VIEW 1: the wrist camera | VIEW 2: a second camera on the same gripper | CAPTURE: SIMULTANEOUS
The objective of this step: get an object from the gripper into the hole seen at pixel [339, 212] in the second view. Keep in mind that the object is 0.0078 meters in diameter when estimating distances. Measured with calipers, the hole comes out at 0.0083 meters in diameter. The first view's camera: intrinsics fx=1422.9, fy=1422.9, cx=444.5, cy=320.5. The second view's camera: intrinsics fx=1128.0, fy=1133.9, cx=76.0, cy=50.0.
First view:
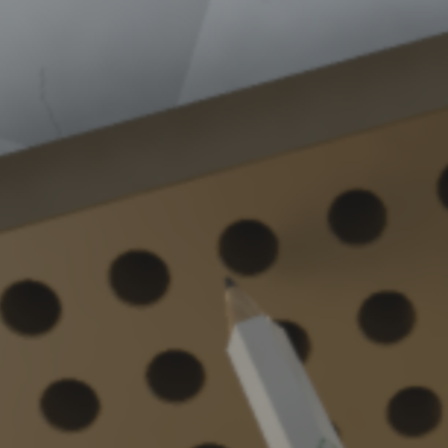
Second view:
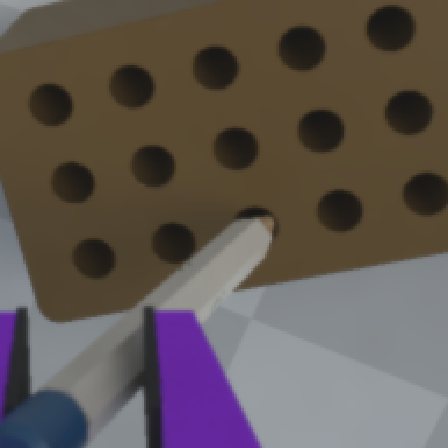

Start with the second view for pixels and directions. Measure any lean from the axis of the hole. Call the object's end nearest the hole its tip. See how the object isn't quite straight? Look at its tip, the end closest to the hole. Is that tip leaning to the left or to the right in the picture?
Right

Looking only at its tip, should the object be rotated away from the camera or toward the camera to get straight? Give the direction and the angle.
Toward the camera, 11°

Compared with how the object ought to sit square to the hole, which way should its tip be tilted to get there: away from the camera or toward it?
Toward it

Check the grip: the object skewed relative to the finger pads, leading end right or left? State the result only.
right

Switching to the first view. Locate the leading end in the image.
(227, 278)

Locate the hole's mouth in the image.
(139, 278)

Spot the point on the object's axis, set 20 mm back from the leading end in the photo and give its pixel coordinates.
(261, 352)

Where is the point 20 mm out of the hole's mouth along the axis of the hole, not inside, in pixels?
(125, 334)

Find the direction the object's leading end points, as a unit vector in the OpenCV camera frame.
[-0.34, -0.50, 0.80]

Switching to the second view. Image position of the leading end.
(272, 217)

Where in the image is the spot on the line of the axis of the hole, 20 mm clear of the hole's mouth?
(348, 256)

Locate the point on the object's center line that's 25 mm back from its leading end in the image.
(238, 250)

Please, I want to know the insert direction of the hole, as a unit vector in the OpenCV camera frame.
[0.15, -0.24, 0.96]

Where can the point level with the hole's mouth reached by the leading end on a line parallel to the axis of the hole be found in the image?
(272, 212)

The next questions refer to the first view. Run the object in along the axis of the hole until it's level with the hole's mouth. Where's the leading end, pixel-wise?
(227, 272)

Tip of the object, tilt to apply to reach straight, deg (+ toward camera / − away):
-5°

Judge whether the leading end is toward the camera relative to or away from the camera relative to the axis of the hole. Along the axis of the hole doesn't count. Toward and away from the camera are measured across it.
toward
